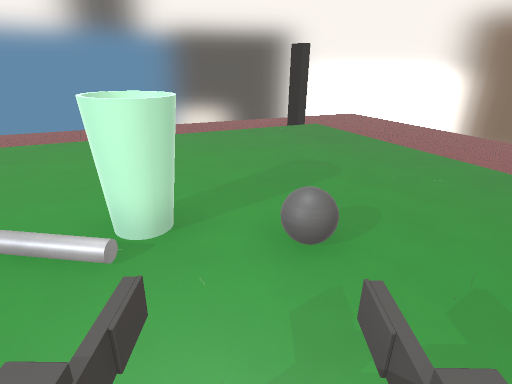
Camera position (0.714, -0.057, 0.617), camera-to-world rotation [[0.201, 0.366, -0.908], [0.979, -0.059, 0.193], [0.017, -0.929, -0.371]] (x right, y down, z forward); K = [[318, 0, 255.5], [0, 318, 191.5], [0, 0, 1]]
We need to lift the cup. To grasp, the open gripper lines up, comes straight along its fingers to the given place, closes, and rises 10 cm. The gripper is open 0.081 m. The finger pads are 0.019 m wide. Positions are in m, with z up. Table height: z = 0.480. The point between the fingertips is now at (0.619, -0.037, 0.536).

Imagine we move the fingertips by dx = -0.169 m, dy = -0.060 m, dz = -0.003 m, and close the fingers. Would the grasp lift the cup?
Yes

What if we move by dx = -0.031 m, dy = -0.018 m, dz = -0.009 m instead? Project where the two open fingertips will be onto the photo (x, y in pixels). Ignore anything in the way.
(116, 270) and (289, 273)

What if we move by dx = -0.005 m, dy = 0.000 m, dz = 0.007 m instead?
(145, 271) and (356, 274)
